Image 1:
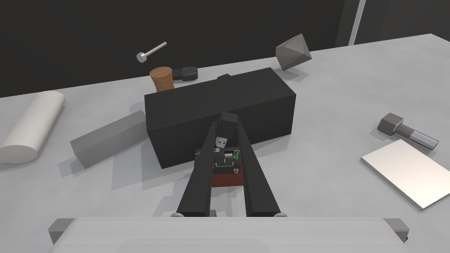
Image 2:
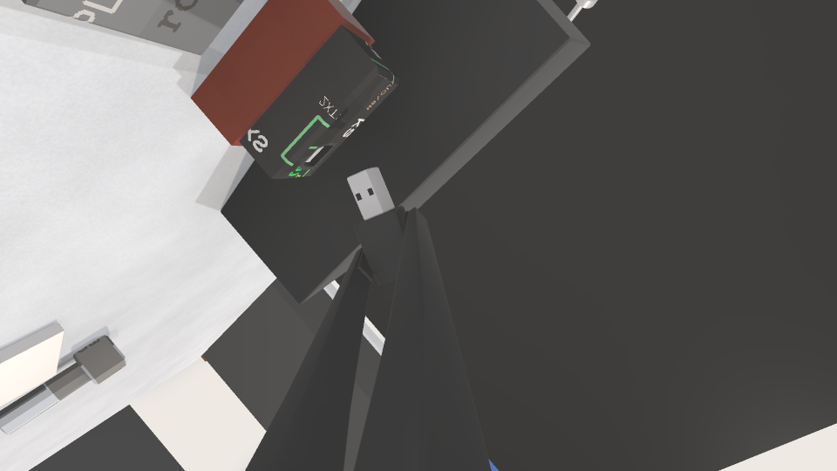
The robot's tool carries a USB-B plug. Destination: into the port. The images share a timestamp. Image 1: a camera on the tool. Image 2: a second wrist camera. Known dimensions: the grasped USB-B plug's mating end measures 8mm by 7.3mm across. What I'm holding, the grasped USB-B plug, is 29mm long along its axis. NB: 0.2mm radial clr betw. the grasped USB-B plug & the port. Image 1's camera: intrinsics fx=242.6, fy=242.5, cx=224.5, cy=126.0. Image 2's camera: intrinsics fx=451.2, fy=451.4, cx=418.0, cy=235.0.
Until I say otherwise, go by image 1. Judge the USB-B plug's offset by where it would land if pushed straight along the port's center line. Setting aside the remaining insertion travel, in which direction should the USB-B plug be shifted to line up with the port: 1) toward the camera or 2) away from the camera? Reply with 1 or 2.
1
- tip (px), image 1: [220, 144]
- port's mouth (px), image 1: [228, 154]
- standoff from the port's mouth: 11.2 mm
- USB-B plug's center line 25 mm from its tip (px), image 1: [228, 121]
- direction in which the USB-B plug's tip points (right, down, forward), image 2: [-0.38, -0.92, -0.09]
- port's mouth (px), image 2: [317, 156]
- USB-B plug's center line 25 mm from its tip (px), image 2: [397, 259]
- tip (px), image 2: [360, 172]
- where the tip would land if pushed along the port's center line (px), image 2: [332, 141]
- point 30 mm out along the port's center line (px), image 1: [225, 127]
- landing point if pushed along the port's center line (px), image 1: [221, 153]
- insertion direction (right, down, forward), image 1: [0.08, 0.75, 0.66]

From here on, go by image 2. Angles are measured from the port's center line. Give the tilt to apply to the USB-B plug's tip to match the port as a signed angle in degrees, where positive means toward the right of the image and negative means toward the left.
-18°

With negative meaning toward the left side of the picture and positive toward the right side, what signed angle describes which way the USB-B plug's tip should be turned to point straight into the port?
-18°
